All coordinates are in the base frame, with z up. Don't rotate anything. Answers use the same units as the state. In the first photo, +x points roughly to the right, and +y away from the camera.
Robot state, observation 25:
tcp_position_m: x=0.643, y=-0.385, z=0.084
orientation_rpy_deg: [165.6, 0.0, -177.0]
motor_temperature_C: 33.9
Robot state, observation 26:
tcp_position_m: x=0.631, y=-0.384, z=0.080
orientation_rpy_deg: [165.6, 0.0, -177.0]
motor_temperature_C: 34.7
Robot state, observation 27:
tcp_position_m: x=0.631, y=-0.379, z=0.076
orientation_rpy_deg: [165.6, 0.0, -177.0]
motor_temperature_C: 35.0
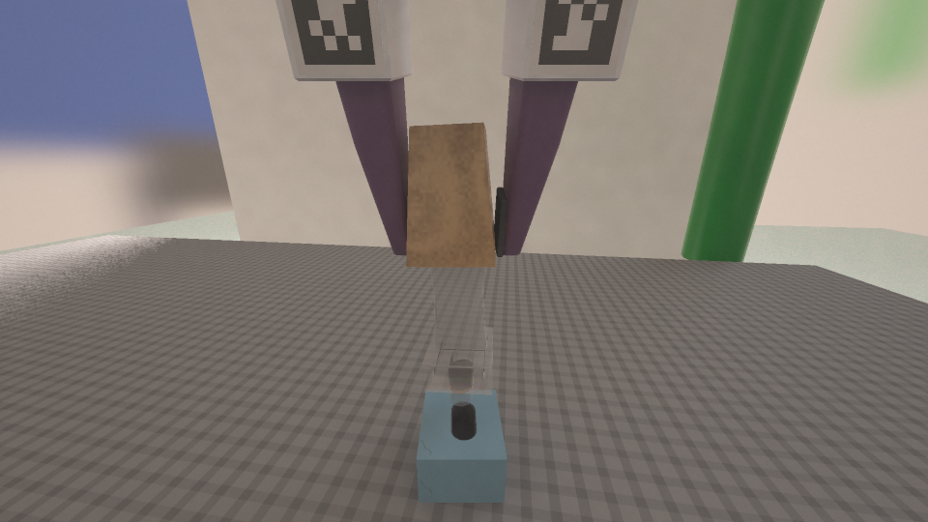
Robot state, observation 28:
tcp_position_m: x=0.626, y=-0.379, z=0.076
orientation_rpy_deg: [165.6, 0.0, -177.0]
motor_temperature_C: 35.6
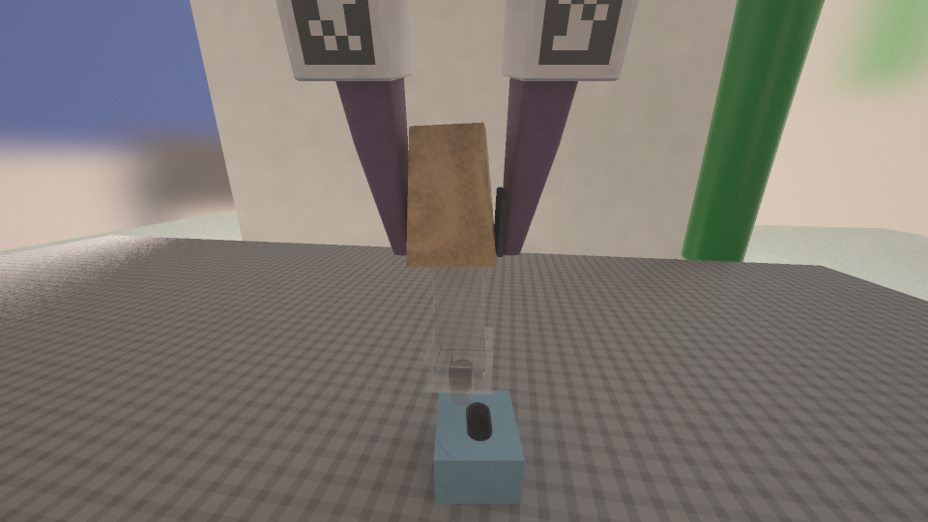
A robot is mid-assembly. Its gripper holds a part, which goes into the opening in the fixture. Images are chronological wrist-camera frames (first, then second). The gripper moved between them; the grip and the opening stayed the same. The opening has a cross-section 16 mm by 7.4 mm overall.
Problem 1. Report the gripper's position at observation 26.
x=0.631, y=-0.384, z=0.080

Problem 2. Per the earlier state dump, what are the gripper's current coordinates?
x=0.626, y=-0.379, z=0.076
